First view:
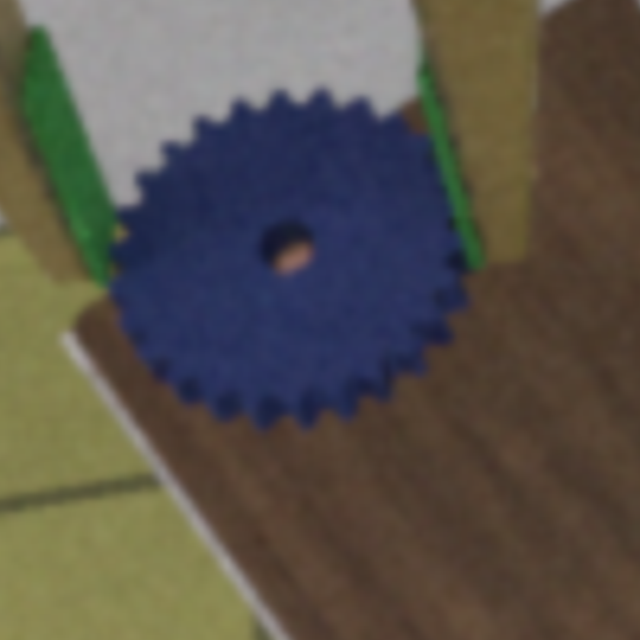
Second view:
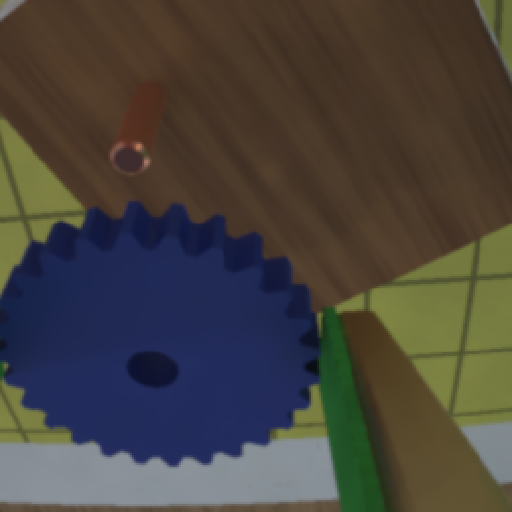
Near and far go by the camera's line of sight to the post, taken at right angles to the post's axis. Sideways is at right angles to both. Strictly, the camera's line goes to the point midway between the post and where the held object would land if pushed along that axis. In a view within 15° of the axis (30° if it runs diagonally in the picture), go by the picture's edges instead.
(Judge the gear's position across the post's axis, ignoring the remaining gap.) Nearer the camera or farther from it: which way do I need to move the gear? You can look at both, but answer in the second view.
Nearer the camera.
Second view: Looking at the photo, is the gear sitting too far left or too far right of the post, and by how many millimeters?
Too far right, 10.9 mm
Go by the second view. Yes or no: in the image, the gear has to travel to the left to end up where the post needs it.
Yes
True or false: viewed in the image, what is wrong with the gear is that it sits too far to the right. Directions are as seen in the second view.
True
